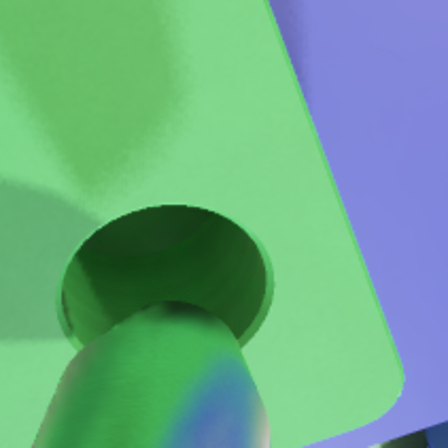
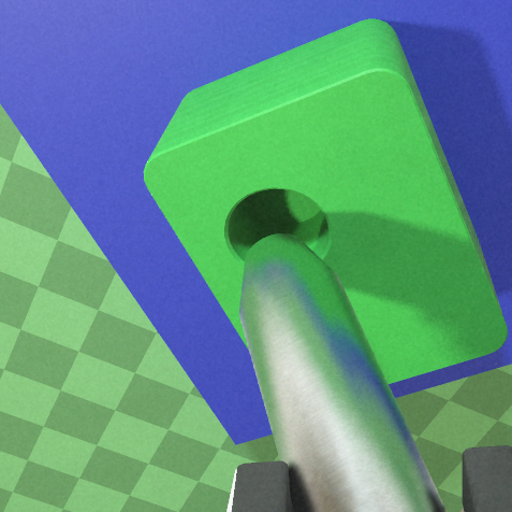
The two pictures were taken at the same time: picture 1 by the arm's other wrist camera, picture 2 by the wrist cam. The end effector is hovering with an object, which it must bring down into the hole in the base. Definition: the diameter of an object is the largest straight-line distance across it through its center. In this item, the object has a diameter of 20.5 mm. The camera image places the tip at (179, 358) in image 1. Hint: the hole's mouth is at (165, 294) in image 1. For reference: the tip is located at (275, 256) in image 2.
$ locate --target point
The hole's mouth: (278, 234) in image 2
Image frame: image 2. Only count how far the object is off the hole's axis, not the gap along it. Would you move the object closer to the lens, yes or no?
No

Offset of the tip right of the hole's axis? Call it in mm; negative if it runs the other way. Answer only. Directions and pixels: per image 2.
0

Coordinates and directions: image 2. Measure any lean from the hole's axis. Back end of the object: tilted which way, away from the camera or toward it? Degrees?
Away from the camera, 7°

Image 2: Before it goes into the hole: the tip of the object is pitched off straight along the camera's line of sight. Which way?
Toward the lens
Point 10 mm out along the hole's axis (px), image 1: (183, 358)
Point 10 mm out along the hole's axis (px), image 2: (273, 262)
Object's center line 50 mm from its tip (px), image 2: (362, 492)
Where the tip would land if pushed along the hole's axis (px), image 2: (278, 231)
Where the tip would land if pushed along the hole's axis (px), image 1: (162, 300)

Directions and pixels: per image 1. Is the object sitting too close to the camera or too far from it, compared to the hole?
Too far
